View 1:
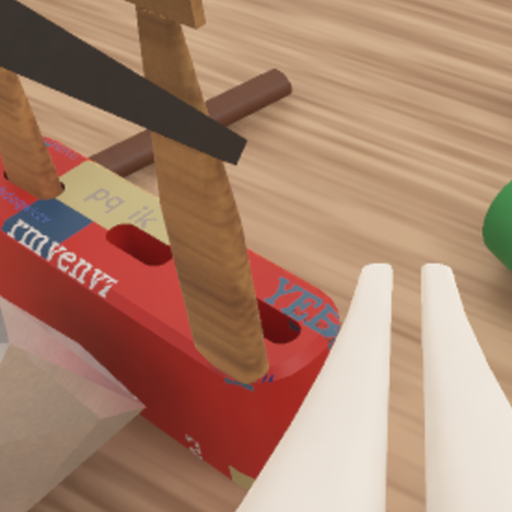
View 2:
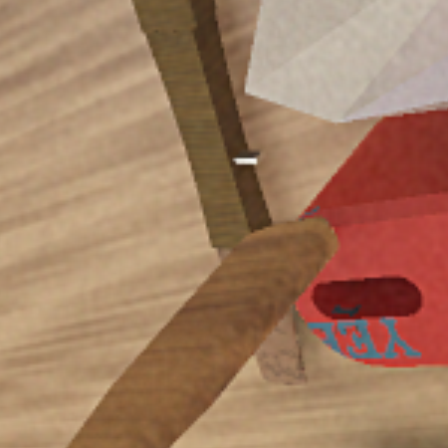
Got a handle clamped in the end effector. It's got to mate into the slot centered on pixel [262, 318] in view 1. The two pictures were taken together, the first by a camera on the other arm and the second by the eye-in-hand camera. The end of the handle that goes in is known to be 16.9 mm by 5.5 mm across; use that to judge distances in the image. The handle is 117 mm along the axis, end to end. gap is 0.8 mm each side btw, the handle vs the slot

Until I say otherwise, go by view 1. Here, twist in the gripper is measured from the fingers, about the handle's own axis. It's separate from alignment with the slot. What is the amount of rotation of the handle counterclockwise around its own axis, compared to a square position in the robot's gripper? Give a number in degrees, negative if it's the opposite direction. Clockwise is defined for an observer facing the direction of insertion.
2

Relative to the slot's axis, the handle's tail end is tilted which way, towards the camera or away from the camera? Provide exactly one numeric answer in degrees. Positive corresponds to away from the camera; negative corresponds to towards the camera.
-1

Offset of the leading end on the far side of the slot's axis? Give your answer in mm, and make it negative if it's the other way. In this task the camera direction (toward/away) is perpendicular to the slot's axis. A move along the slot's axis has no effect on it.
-12

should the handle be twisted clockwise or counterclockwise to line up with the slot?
clockwise

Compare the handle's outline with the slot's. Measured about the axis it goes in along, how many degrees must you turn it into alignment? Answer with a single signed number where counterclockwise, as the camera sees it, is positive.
-2 degrees

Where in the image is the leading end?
(234, 369)

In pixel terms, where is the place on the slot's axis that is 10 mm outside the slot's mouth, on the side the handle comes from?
(255, 281)

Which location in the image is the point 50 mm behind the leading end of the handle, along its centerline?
(189, 162)

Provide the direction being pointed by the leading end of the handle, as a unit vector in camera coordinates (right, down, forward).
[0.04, 0.77, 0.64]

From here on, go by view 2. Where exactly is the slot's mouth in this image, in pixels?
(365, 298)

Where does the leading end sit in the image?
(301, 229)

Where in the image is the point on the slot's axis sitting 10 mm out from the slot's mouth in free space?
(335, 339)

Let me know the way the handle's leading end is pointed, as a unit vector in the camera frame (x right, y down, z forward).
[0.56, -0.66, 0.50]

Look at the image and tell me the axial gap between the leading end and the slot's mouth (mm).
0 mm

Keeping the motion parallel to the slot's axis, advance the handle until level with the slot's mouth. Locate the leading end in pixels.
(302, 228)

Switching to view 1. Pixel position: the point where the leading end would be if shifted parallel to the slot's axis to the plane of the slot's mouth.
(234, 370)
